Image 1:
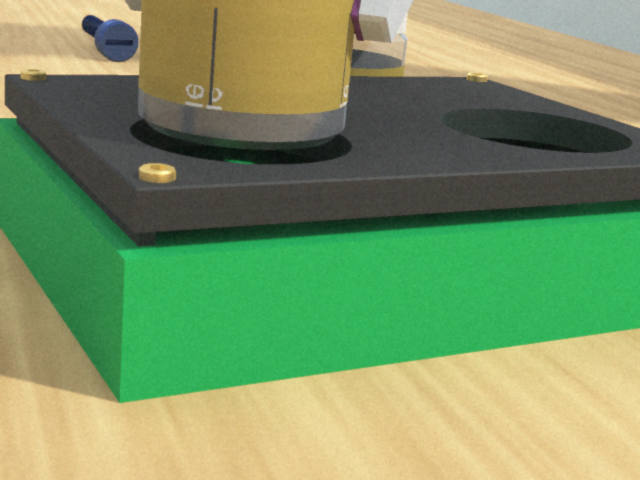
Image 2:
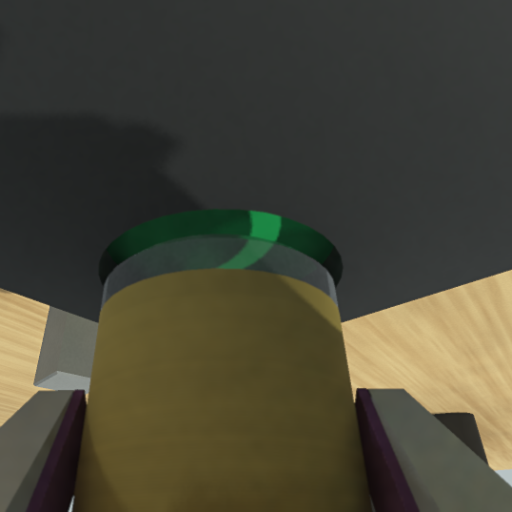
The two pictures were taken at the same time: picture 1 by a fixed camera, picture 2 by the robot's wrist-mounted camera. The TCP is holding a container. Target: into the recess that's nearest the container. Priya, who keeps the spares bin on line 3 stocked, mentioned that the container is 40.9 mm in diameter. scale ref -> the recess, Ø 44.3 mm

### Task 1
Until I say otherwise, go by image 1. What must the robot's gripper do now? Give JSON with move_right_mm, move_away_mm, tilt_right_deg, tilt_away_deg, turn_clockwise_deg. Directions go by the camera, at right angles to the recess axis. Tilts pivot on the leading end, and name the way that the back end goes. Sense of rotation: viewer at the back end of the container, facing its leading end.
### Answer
{"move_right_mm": 0.3, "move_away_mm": 0.1, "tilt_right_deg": 0, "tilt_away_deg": 0, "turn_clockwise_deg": 0}
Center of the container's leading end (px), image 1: (241, 126)
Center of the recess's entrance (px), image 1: (242, 135)
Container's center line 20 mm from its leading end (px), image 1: (248, 25)
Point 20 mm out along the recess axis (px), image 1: (249, 35)
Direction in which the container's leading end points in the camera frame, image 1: [-0.09, 0.95, 0.31]
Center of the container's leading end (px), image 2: (218, 290)
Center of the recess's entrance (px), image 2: (220, 280)
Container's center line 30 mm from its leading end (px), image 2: (220, 474)
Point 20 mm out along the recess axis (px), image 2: (221, 391)
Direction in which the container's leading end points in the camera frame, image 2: [0.00, -0.82, 0.57]
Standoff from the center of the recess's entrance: 2 mm
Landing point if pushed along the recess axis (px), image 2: (218, 281)
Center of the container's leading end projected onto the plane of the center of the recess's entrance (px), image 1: (240, 135)
